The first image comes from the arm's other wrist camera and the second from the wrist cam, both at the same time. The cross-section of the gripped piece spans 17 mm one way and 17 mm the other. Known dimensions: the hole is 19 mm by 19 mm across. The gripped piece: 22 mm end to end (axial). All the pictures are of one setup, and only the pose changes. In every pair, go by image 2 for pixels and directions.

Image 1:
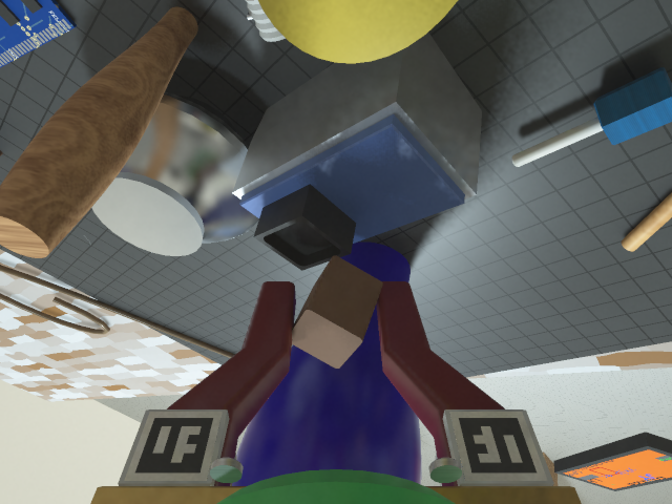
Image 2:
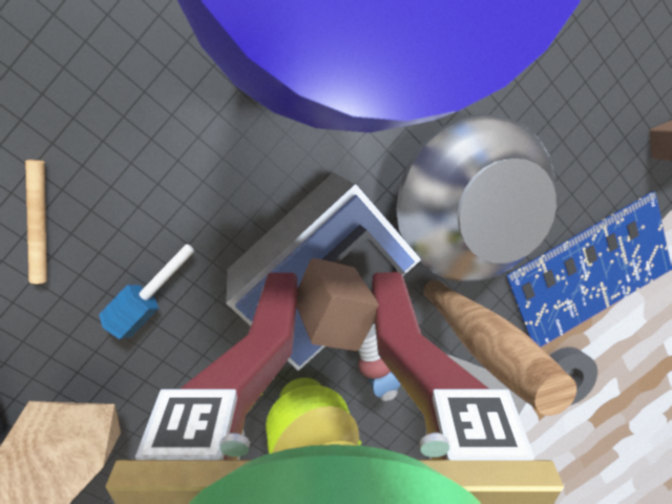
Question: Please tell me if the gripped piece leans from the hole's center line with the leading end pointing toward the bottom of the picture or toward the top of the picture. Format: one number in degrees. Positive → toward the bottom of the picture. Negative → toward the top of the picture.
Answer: -16
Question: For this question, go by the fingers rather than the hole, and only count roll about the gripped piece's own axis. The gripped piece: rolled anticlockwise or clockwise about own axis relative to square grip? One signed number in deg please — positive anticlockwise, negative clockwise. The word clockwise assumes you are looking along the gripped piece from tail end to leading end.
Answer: -24
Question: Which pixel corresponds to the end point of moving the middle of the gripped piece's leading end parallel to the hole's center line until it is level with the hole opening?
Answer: [319, 274]
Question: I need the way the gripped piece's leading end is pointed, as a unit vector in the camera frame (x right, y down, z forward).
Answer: [-0.31, -0.46, 0.83]

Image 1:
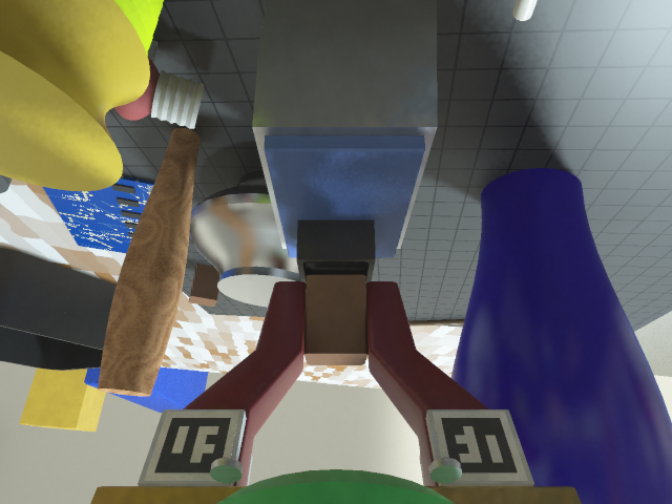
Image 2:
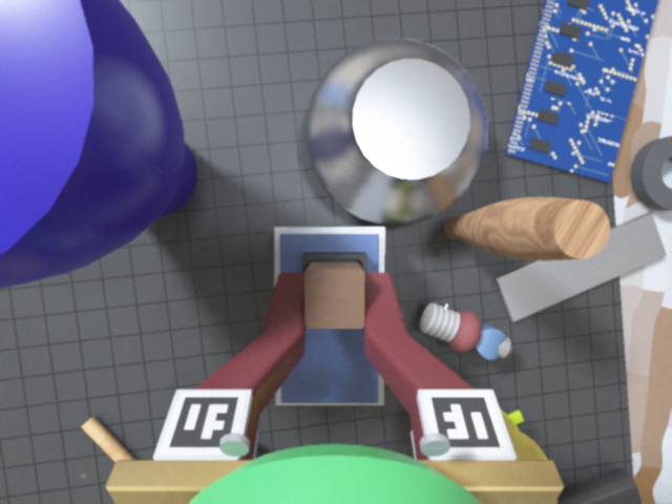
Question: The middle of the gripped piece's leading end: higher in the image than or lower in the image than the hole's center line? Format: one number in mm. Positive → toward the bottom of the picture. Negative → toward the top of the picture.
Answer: 0
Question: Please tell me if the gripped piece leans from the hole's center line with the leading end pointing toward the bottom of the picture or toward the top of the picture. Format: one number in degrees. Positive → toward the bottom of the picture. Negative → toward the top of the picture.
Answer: 0
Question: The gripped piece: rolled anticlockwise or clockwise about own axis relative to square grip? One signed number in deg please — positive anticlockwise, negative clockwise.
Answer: 0
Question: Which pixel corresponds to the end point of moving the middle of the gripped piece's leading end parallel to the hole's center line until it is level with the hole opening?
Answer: [334, 286]
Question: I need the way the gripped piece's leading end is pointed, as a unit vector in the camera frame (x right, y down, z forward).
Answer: [0.00, -0.05, 1.00]

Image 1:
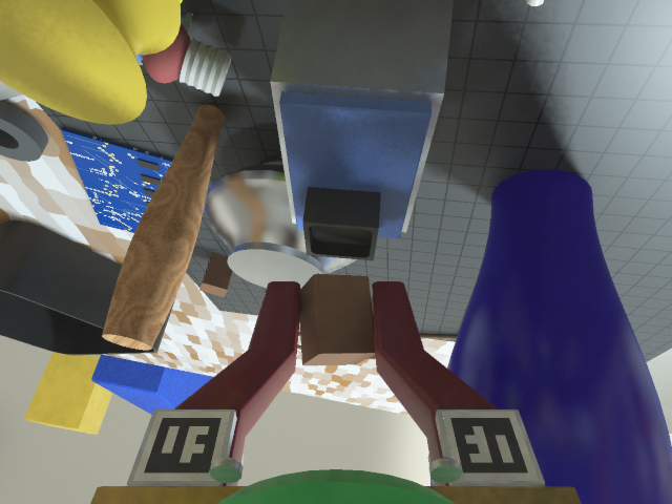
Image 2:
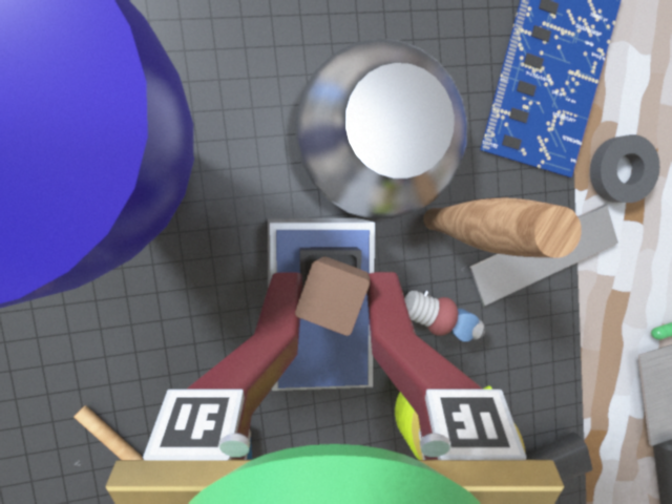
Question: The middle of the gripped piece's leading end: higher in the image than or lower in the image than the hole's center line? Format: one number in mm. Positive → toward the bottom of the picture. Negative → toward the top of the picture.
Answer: 0
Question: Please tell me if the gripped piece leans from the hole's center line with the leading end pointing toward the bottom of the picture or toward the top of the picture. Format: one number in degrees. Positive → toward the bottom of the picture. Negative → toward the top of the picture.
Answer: 4
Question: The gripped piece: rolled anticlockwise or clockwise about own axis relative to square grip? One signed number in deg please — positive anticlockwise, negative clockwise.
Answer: -20
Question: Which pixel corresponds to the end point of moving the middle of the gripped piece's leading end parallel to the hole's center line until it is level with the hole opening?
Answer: [333, 280]
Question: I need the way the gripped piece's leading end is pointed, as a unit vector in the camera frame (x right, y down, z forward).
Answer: [0.08, -0.03, 1.00]

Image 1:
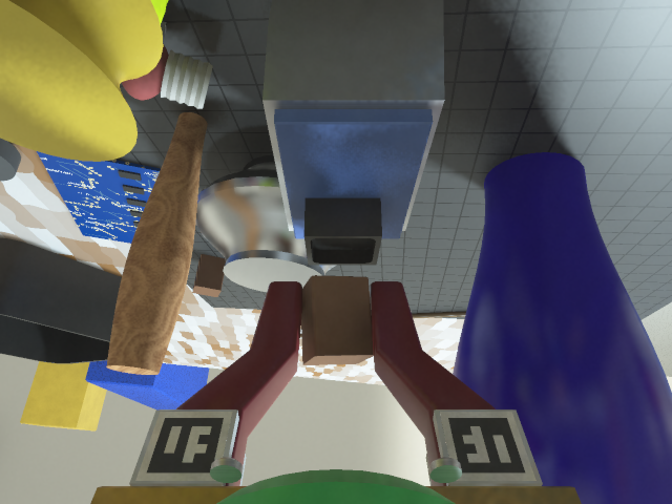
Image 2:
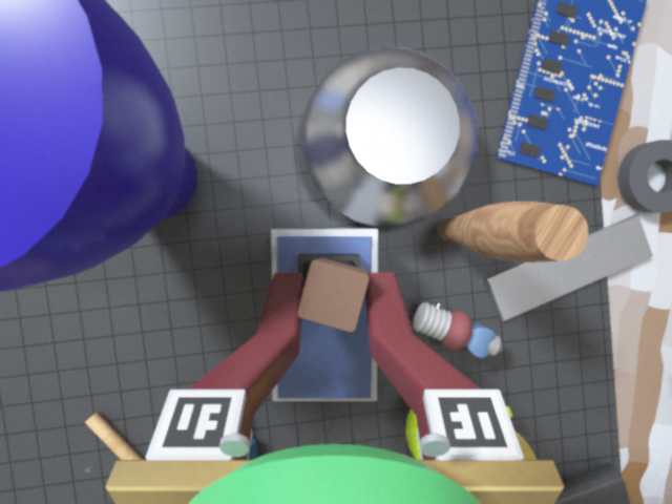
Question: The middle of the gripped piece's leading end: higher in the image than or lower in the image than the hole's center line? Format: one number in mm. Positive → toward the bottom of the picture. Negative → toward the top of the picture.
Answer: -1
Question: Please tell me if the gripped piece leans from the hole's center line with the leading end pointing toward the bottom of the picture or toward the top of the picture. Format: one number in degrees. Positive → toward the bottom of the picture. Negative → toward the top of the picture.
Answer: 3
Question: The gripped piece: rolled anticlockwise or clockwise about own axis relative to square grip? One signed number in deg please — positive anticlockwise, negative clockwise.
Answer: -15
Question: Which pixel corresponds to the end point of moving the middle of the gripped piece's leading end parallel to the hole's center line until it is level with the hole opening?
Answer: [337, 284]
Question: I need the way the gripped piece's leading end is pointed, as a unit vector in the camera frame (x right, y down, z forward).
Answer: [0.06, 0.00, 1.00]

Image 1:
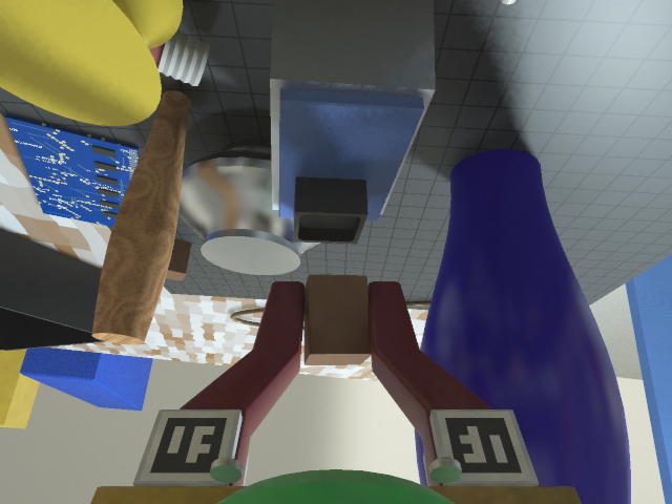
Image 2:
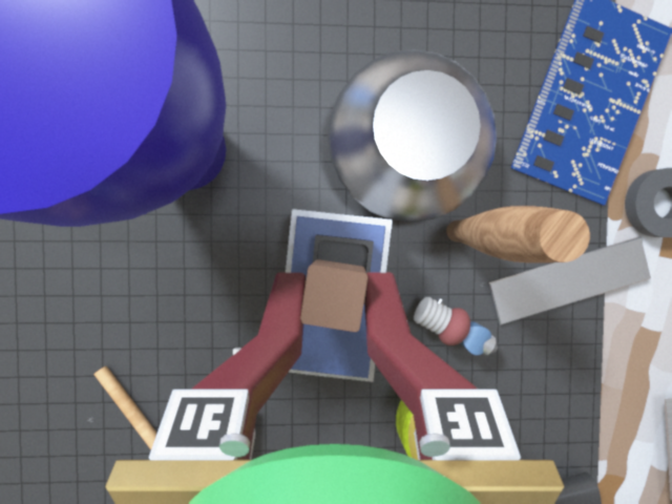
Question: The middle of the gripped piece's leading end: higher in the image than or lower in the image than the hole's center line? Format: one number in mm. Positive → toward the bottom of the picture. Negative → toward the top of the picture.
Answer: 5
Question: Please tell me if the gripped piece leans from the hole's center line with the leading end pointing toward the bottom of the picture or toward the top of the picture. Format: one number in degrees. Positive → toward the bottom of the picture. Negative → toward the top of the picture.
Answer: 0
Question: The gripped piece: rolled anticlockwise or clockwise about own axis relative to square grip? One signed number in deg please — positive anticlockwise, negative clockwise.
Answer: -9
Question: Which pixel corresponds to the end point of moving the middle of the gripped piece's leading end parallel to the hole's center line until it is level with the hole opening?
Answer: [336, 280]
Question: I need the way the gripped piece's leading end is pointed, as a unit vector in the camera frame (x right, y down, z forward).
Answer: [0.03, -0.04, 1.00]
